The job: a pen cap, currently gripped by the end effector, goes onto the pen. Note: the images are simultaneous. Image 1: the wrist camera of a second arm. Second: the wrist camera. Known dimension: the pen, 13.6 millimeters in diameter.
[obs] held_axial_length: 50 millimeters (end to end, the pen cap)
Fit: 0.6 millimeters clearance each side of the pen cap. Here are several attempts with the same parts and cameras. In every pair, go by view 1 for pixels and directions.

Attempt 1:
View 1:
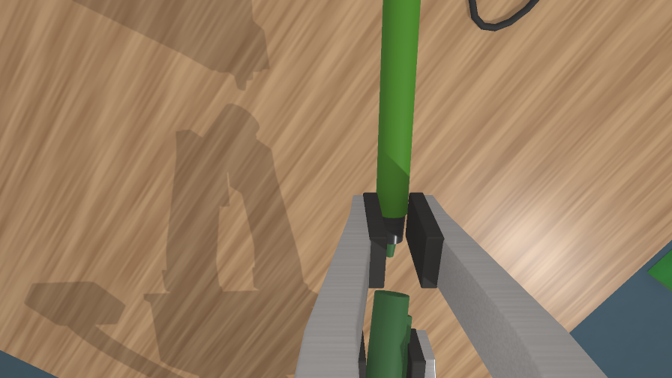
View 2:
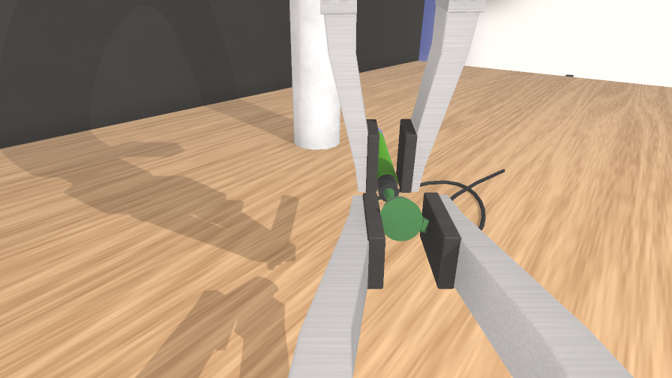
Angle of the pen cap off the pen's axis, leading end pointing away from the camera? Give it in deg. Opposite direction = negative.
26
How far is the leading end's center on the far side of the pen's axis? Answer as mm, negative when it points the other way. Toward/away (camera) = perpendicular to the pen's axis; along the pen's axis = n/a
-2.2
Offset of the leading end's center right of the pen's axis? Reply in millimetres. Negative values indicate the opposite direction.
2.3
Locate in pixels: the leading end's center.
[392, 293]
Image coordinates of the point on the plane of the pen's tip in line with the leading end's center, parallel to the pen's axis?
[393, 258]

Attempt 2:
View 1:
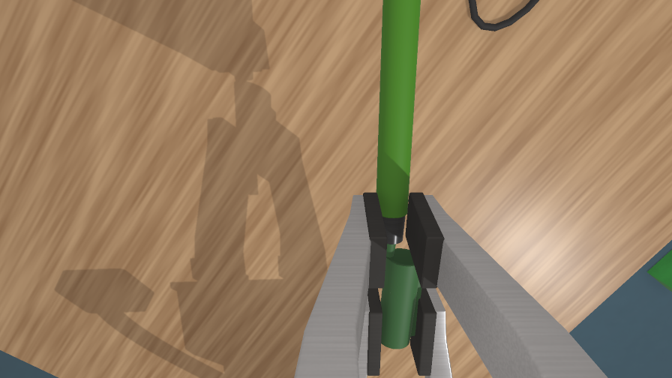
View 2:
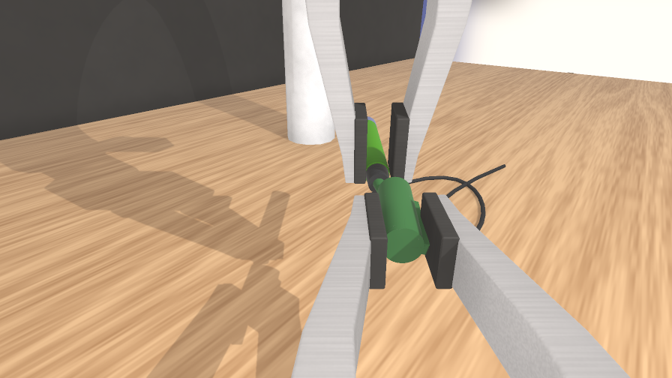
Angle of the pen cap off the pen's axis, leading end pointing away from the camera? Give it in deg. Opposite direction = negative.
-1
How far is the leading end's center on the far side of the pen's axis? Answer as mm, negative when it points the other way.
1.3
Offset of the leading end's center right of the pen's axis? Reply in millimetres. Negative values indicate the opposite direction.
7.1
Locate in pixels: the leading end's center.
[403, 256]
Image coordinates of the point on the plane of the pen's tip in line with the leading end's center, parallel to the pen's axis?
[403, 255]

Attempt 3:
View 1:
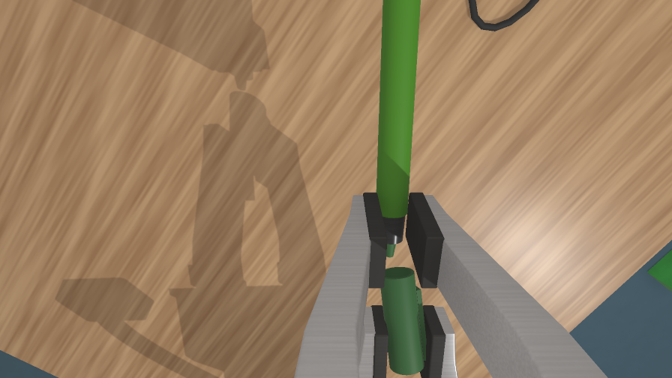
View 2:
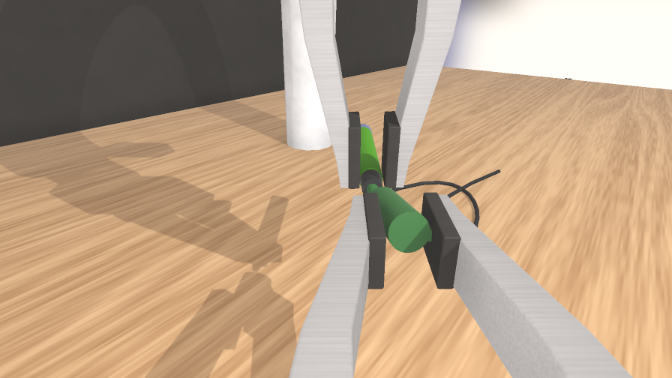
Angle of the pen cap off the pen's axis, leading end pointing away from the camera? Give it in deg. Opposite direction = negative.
11
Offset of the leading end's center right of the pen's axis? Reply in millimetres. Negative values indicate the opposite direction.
4.0
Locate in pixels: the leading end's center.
[396, 272]
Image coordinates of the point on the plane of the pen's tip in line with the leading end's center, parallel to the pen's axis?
[397, 255]

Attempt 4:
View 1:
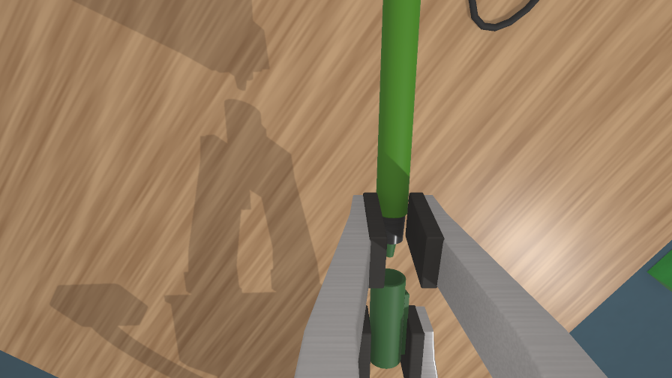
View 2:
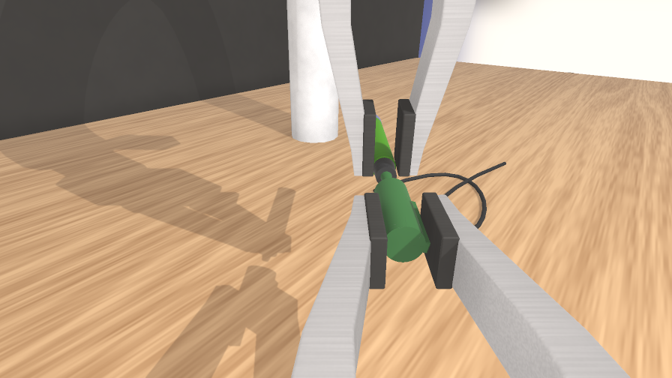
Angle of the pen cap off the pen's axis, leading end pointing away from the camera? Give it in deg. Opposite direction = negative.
0
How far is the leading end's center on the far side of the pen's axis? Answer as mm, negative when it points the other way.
0.0
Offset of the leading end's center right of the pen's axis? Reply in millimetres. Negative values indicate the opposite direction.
0.0
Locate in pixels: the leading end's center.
[388, 276]
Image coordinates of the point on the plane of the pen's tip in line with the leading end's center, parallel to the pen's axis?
[389, 255]

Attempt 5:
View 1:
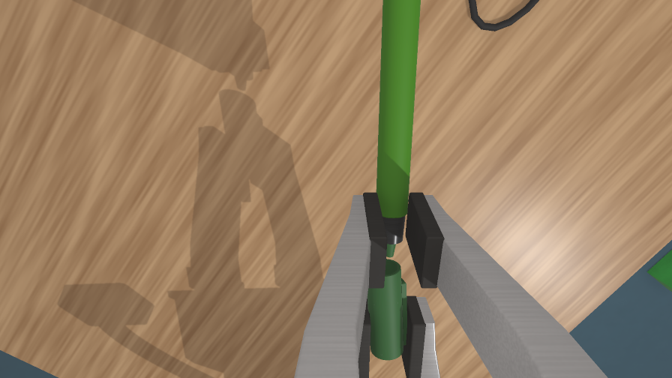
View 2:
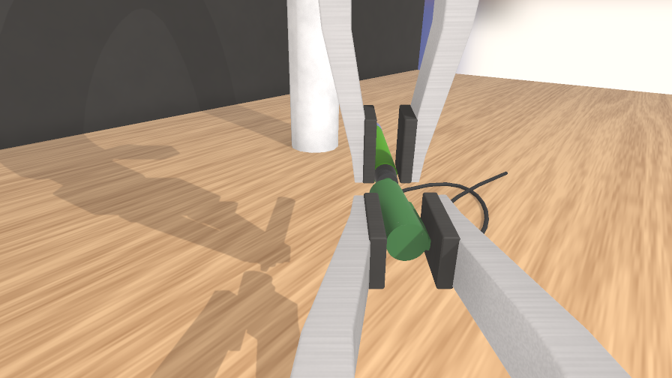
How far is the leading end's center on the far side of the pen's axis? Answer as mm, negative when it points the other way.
-0.6
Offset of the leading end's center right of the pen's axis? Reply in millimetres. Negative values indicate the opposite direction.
-2.8
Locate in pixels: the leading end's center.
[383, 267]
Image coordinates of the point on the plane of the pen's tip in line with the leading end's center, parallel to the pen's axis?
[383, 255]
